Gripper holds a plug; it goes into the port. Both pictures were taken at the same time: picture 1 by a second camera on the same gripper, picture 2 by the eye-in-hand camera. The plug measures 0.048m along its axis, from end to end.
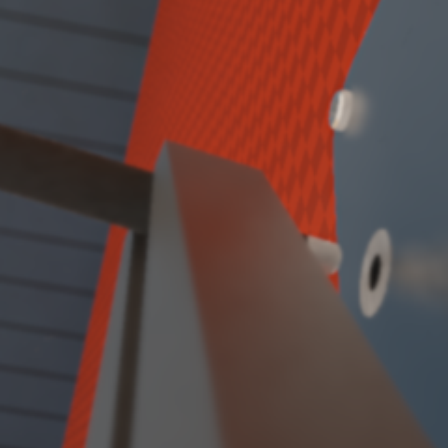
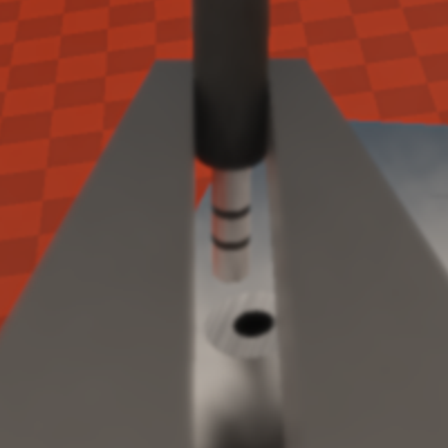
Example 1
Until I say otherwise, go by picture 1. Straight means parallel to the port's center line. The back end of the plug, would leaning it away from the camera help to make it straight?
Yes

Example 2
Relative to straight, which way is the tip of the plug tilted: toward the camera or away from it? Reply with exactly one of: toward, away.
away

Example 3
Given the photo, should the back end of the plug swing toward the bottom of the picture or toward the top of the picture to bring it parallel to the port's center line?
down

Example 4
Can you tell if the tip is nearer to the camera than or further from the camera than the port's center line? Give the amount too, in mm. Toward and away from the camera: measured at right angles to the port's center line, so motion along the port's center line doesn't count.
further, 4 mm

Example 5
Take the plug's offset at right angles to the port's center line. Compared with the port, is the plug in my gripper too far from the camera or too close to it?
It's too far from the camera.

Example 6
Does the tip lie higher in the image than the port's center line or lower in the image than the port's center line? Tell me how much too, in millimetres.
higher, 1 mm
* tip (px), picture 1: (336, 261)
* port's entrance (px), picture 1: (375, 272)
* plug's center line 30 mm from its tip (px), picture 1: (71, 179)
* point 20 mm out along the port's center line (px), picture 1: (189, 240)
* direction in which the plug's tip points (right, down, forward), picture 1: [0.94, 0.29, 0.18]
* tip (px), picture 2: (230, 275)
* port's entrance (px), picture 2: (253, 324)
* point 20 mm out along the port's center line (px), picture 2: (223, 146)
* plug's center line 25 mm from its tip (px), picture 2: (230, 41)
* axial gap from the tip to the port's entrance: 3 mm
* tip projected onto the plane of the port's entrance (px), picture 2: (235, 301)
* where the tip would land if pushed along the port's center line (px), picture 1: (365, 266)

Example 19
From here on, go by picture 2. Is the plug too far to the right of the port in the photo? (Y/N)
N

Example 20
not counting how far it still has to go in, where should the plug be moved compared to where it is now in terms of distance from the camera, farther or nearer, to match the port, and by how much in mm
nearer, 4 mm
